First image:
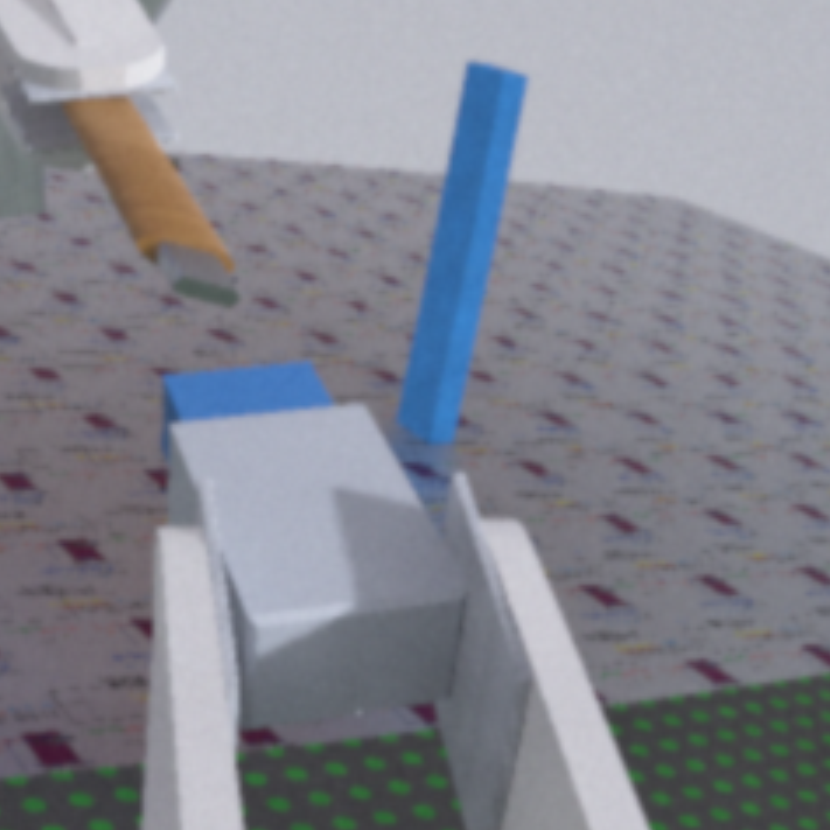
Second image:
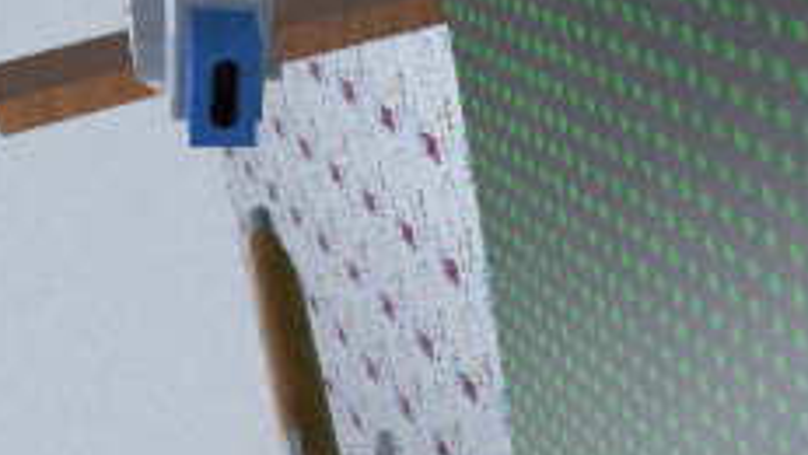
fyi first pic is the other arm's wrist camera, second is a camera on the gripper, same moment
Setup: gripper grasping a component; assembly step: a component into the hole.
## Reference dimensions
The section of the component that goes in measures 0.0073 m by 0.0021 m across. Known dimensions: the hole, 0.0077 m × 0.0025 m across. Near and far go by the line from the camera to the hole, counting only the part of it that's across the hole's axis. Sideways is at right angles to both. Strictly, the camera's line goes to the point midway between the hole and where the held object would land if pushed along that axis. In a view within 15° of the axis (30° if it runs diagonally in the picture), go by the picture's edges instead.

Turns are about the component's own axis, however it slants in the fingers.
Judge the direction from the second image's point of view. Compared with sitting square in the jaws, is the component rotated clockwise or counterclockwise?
Counterclockwise
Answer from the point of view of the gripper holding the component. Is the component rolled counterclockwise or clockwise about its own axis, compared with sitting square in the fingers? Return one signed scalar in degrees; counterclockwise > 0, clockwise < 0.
22
